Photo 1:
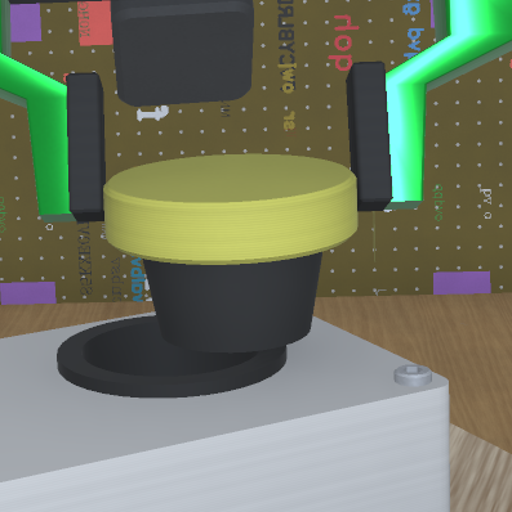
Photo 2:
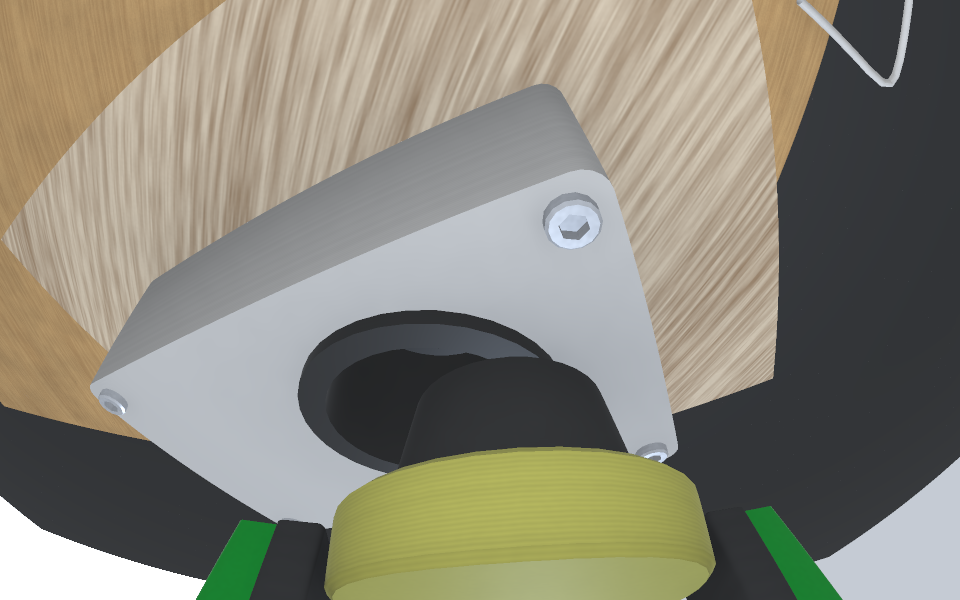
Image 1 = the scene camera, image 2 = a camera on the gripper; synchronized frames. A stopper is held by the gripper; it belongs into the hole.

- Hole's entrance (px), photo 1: [171, 347]
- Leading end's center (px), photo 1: [235, 329]
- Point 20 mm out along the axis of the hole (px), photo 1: [167, 241]
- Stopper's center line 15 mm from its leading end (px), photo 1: [232, 250]
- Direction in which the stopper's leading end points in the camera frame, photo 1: [0.05, 0.98, 0.17]
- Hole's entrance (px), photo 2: [431, 419]
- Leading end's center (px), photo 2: [510, 418]
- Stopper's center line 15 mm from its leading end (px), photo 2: [516, 510]
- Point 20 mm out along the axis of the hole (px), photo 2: [426, 541]
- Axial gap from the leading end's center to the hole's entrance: 1.9 mm
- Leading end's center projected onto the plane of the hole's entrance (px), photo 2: [509, 407]
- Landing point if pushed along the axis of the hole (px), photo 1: [235, 339]

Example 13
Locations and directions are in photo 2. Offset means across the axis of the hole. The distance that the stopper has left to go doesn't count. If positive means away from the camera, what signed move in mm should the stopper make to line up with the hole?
+2.9 mm

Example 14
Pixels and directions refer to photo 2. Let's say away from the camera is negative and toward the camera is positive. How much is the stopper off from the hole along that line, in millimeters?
+2.9 mm
